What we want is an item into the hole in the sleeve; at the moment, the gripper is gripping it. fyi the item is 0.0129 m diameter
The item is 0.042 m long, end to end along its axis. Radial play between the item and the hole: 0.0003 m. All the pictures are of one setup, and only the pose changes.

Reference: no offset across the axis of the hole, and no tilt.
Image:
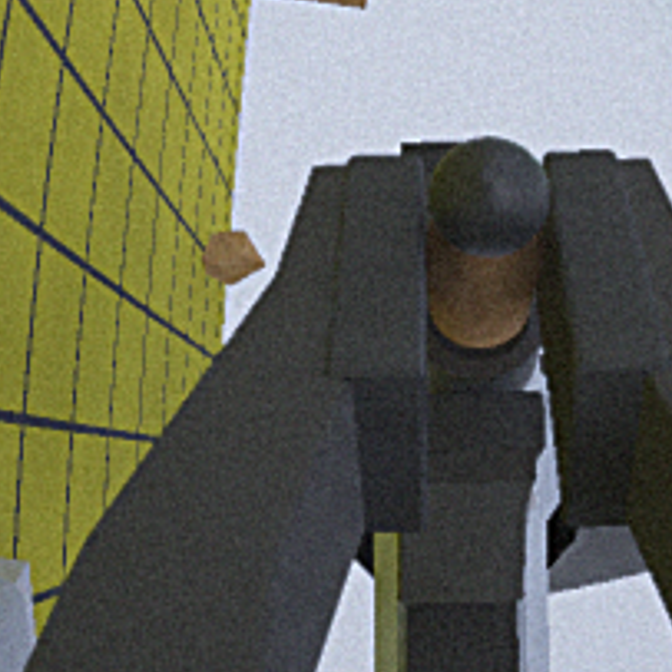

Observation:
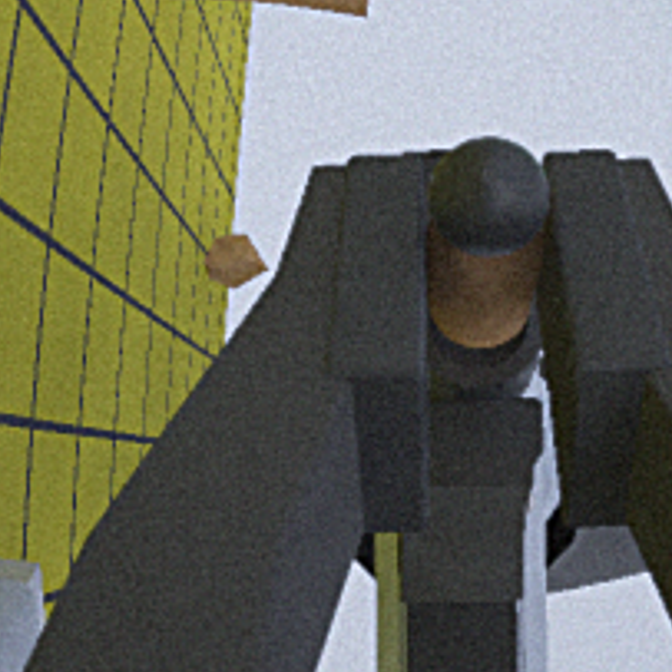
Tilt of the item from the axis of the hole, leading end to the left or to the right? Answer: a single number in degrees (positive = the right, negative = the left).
0
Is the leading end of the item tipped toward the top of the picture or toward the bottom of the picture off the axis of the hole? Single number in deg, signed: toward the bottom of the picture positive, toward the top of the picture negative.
0
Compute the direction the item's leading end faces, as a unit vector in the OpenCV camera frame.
[0.02, 0.42, 0.91]

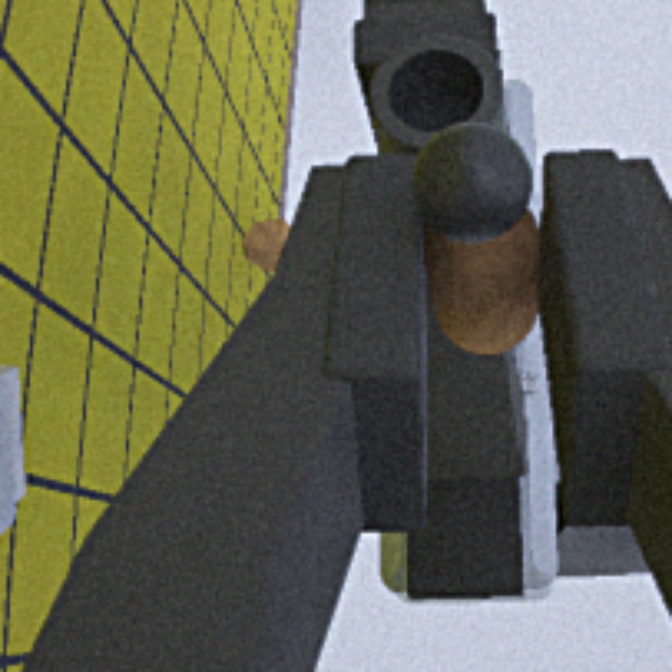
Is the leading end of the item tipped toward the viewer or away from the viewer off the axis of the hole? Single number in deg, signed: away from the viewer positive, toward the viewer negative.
1
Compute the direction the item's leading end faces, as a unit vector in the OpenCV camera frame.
[0.09, 0.47, 0.88]

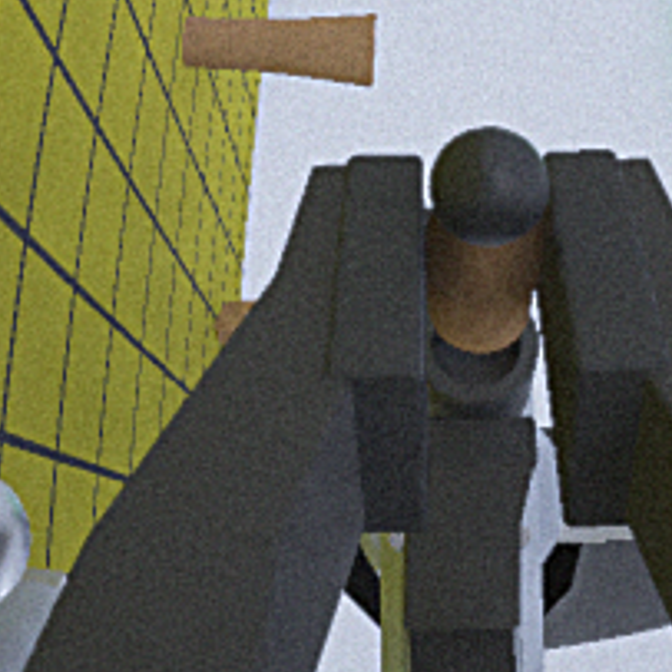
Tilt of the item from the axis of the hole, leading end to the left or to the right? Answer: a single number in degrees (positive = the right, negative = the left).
0
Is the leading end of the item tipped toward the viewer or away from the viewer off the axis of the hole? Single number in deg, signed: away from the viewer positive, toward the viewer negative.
2
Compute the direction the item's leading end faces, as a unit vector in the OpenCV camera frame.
[0.02, 0.46, 0.89]

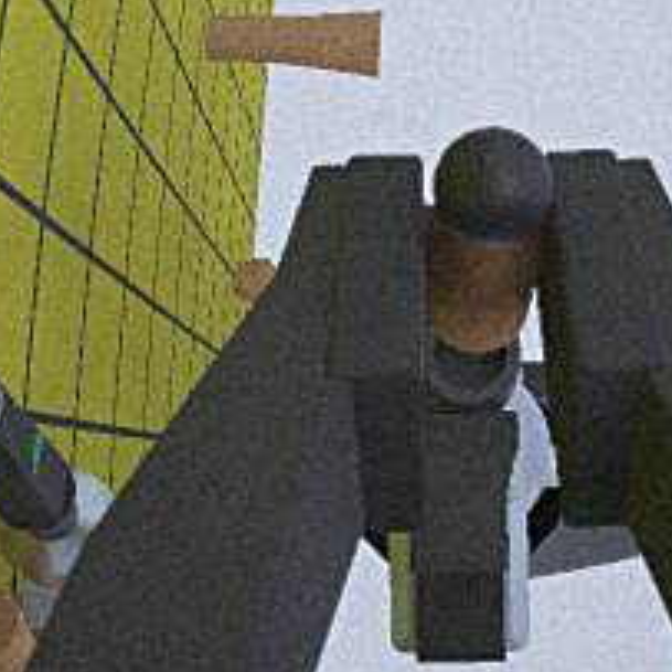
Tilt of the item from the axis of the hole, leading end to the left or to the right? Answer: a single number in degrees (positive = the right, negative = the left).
-1
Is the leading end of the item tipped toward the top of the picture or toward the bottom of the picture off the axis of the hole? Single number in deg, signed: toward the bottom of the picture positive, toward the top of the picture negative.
3
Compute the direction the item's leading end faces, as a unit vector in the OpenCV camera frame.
[0.00, 0.46, 0.89]

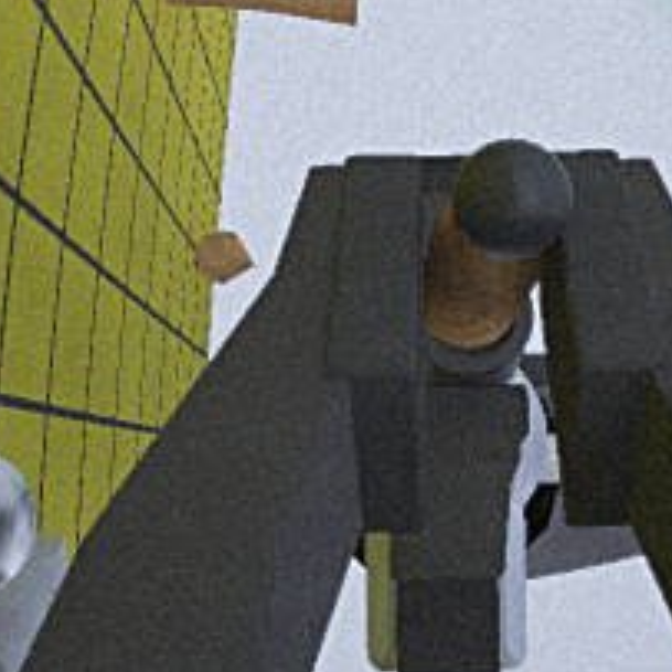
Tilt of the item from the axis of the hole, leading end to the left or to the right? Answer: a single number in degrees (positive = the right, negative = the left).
-4
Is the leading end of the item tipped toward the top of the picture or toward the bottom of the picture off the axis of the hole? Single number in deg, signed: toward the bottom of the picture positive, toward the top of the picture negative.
0
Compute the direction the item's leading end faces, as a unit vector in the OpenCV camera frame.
[-0.09, 0.41, 0.91]

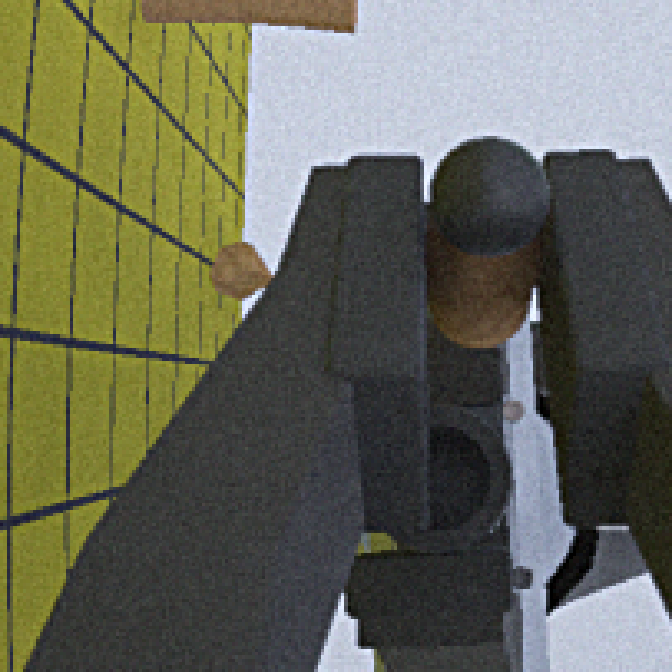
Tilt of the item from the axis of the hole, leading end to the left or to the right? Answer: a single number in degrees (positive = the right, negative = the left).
-3
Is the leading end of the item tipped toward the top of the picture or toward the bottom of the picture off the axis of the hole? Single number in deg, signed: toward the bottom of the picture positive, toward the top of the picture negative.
4
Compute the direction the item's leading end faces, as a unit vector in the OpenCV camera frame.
[0.02, 0.42, 0.91]

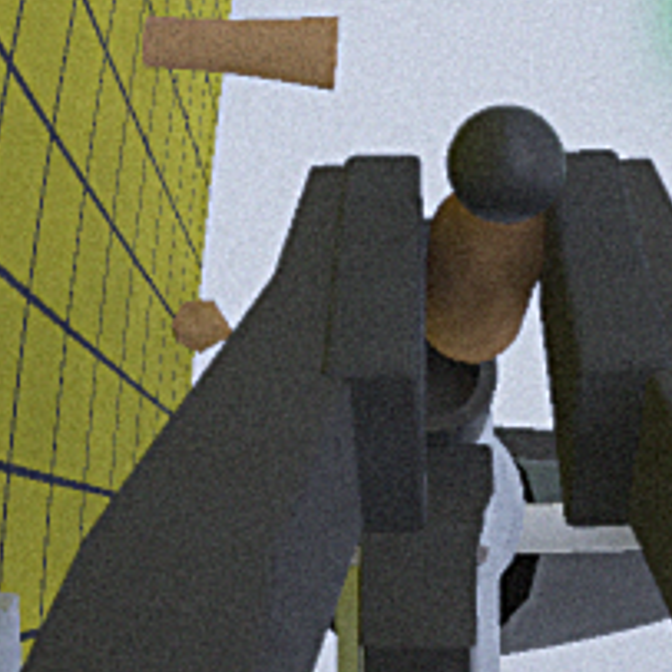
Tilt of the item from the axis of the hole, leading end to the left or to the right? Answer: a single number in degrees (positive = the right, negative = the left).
-2
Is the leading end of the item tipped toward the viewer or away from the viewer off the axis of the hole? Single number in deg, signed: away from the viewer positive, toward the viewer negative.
-5
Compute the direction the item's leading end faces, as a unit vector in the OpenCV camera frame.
[-0.06, 0.55, 0.83]
